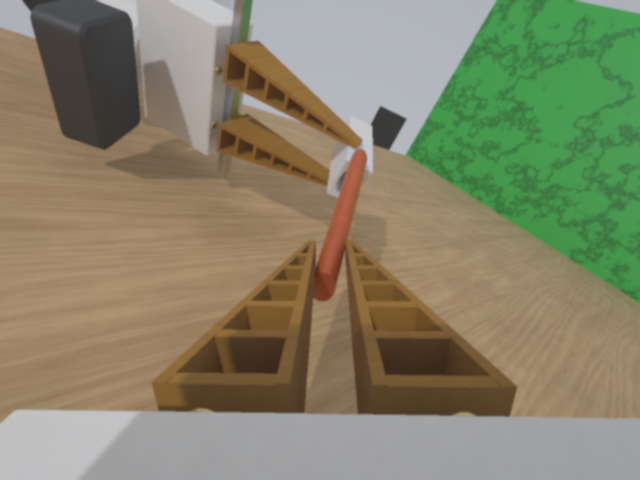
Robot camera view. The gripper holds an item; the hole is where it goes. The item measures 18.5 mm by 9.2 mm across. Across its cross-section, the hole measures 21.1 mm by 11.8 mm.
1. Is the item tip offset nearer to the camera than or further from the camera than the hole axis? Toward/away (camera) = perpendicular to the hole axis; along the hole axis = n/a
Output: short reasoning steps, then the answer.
Tip at x=357, y=163, hole at x=348, y=183
Gap along the axis ≈ 1.1 mm
Pushed straight in, it lands at x=357, y=162
Its miss has a component of 20.8 px nearer to the camera
Scale that way ≈ 1.53 px/mm
Offset = 20.8 / 1.53 = 13.6 mm
So: Nearer

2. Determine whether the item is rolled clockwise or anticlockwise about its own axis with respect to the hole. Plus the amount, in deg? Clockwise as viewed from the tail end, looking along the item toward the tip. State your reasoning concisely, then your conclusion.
Across its tip, its midline runs from x=349, y=161 to x=366, y=166
Matched to the hole, that would run from x=350, y=159 to x=365, y=167
So it's rolled about 16° anticlockwise
So: 16 deg anticlockwise

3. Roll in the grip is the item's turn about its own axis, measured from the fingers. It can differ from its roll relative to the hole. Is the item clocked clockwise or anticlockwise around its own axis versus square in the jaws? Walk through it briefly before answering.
Across its tip, its midline runs from x=349, y=161 to x=366, y=166
Square in the fingers, that would run from x=349, y=162 to x=366, y=164
So it's rolled about 10° clockwise
So: Clockwise

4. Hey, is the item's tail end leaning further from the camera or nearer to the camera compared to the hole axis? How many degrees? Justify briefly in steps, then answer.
Tip at x=357, y=163
50 mm back along its center line: x=339, y=229
If it were straight, that would be at x=354, y=231
The difference has a component of 0.6 px nearer to the camera
At about 1.66 px/mm, that's 0.6 / 1.66 = 0.4 mm
Its tail end leans asin(0.4 / 50) = 0° that way
So: 0 deg

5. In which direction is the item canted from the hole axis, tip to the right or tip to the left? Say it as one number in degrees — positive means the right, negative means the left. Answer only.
8

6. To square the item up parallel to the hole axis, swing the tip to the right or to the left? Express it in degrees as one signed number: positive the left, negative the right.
8
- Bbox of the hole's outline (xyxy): [336, 168, 362, 196]
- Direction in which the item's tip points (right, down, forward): [0.23, -0.71, 0.66]
